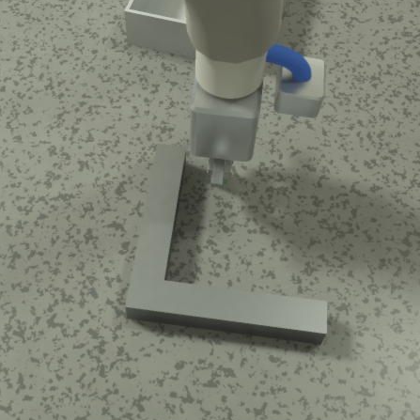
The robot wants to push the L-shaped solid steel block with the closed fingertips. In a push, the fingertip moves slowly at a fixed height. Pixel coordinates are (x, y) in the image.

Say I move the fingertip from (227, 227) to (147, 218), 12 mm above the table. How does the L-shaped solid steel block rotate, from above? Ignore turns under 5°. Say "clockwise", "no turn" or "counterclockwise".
counterclockwise
